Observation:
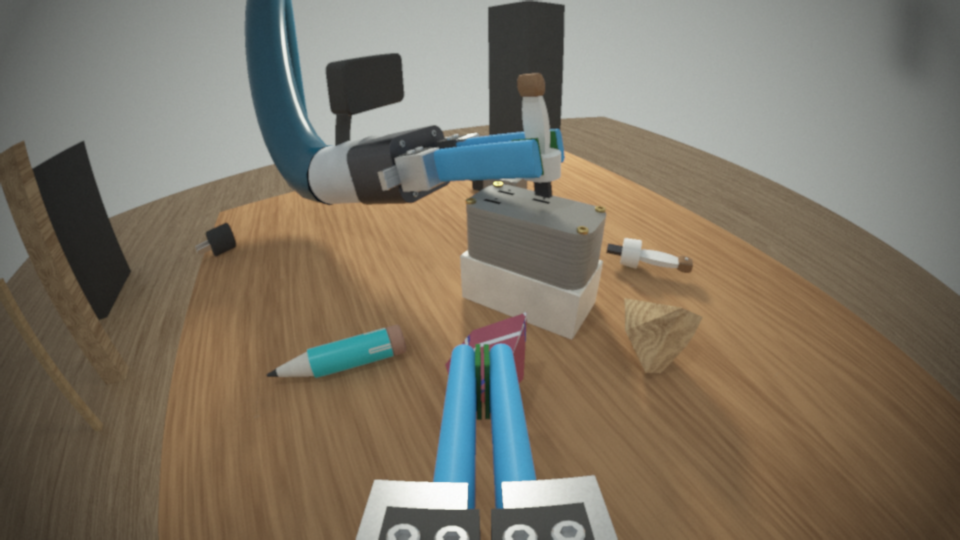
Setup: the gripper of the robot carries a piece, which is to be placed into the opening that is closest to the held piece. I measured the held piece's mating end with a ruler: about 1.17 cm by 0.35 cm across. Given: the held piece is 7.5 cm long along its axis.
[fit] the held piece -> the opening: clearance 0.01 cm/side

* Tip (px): [543, 196]
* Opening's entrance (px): [540, 201]
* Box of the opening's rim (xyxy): [531, 198, 550, 204]
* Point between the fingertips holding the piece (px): [549, 152]
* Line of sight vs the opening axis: 67°
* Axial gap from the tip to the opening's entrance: 5.9 mm
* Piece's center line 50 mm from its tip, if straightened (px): [547, 116]
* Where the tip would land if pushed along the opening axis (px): [543, 204]
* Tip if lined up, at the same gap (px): [541, 192]
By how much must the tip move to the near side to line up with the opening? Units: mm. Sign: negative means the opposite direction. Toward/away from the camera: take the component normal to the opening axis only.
-5.8
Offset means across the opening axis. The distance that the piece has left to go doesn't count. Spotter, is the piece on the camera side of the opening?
Yes
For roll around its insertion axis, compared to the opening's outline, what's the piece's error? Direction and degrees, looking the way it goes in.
Clockwise 14°
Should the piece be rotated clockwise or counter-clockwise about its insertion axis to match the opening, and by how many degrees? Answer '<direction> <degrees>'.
counter-clockwise 14
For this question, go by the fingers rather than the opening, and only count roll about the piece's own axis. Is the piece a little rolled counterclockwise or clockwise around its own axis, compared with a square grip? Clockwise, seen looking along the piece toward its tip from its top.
Clockwise
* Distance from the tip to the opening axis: 6.0 mm
